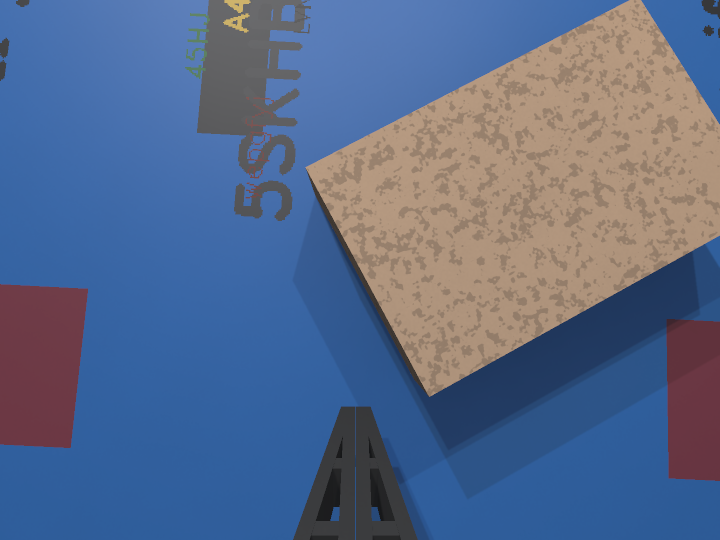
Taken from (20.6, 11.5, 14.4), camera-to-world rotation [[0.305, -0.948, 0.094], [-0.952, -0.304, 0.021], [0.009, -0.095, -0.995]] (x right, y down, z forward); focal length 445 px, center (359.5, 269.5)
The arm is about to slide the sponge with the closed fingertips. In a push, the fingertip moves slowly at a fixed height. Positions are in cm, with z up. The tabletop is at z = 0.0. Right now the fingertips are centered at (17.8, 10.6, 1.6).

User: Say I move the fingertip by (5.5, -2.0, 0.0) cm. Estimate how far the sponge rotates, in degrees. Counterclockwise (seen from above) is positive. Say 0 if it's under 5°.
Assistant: 0

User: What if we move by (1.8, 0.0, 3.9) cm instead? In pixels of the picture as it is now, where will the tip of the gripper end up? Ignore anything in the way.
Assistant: (384, 376)

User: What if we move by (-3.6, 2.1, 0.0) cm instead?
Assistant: (242, 525)

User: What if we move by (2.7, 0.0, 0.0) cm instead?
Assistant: (386, 327)

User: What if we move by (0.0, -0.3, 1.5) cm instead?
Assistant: (367, 439)
